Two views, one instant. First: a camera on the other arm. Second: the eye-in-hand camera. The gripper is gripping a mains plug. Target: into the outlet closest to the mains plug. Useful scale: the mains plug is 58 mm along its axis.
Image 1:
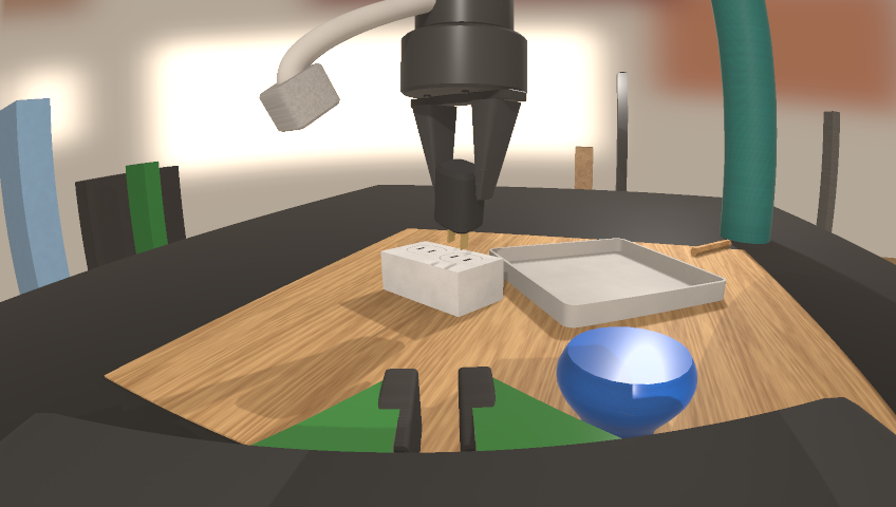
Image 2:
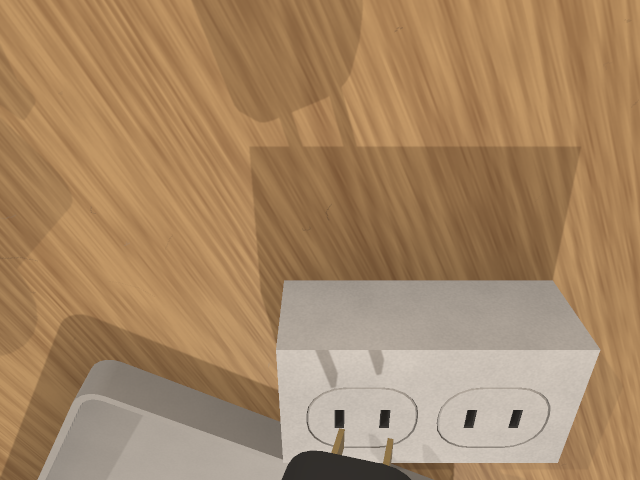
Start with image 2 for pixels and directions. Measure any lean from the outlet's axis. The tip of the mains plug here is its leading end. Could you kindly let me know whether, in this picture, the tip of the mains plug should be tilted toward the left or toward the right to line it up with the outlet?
The tip should be tilted toward the left.
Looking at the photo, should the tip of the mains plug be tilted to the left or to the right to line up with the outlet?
To the left.
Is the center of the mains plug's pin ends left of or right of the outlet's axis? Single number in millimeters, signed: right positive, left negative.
0.5
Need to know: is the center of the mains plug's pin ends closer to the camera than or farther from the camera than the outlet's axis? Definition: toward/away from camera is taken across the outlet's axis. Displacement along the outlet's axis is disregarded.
Closer
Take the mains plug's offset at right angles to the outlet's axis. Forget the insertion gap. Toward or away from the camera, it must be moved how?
Away from the camera
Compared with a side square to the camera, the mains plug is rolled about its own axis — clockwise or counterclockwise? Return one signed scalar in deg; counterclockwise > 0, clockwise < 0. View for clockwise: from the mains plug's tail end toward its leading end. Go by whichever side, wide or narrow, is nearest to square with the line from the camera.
8
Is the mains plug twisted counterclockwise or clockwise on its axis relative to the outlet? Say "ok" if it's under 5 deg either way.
ok
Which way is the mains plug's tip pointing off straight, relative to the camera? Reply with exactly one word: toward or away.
away
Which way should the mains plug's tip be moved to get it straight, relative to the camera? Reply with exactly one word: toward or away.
toward
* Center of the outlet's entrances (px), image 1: (460, 258)
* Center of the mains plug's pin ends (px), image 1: (457, 245)
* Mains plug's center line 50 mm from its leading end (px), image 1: (460, 178)
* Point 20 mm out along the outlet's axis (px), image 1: (460, 230)
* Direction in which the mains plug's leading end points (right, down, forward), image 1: [-0.03, 0.85, 0.53]
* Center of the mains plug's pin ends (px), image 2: (365, 442)
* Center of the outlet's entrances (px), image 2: (362, 419)
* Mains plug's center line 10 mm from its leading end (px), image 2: (358, 471)
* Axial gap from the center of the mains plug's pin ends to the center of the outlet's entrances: 9.9 mm
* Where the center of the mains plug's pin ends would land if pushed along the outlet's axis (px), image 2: (363, 411)
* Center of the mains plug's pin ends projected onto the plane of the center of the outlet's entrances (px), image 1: (457, 259)
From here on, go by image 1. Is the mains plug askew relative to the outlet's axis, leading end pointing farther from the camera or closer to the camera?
Farther
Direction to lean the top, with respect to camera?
Away from the camera.
